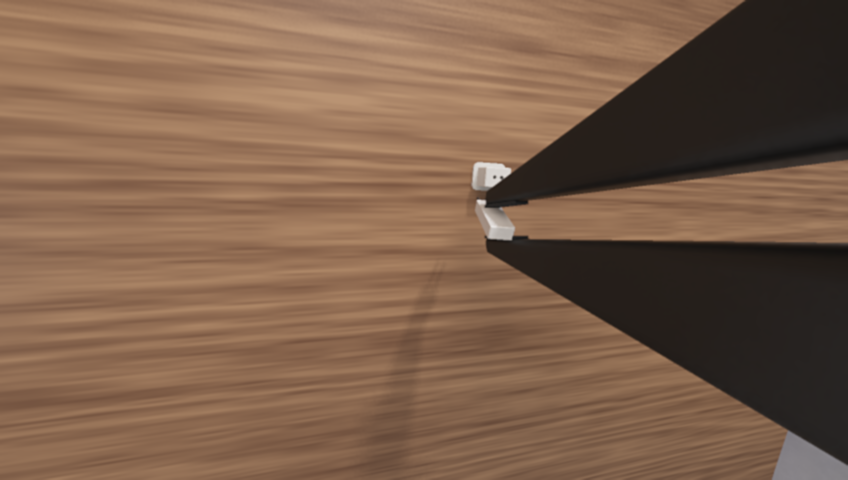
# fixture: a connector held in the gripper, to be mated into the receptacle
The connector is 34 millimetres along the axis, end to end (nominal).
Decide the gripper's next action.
Tilt the connector's rear end 15 deg up in the image and 12 deg farther from the camera, pivoting on its tip. Shift the connector 10.0 mm up in the image and 12.0 mm farther from the camera. Then guide it straight in.
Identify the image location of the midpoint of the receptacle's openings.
(498, 177)
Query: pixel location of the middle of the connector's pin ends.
(481, 199)
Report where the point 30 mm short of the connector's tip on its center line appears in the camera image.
(498, 228)
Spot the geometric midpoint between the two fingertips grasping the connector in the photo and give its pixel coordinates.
(490, 221)
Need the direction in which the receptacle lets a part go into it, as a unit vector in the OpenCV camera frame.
[-0.26, -0.21, 0.94]
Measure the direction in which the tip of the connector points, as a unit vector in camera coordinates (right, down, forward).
[-0.02, -0.44, 0.90]
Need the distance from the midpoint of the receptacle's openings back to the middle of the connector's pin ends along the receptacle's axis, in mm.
11.8 mm
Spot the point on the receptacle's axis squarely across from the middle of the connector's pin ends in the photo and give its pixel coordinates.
(511, 178)
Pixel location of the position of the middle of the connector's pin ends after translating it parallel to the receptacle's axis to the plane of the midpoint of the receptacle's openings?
(470, 196)
